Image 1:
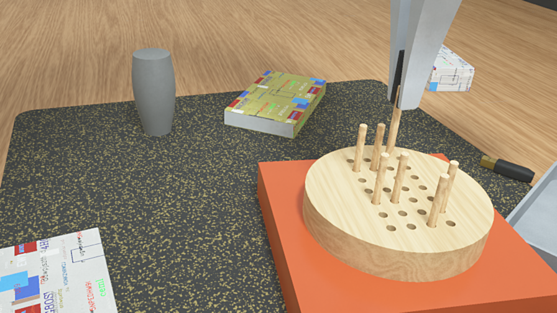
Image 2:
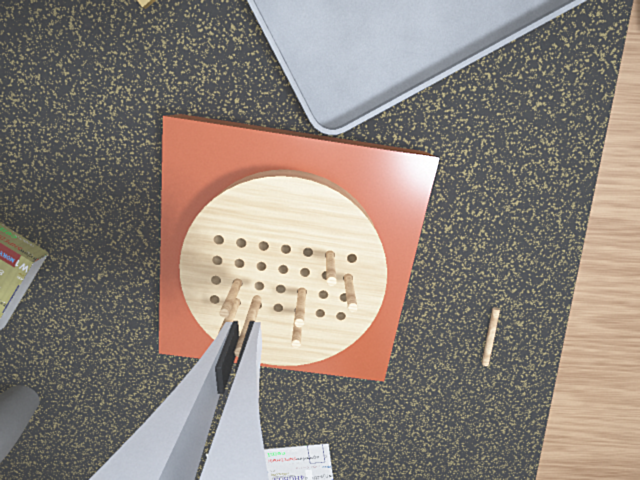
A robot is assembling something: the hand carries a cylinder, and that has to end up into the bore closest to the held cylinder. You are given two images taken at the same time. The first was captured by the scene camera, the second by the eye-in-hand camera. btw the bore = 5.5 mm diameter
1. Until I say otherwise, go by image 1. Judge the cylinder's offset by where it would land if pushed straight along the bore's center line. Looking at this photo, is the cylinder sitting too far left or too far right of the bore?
It's sitting too far right.

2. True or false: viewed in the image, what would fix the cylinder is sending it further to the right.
False

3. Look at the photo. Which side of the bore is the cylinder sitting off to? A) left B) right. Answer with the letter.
B
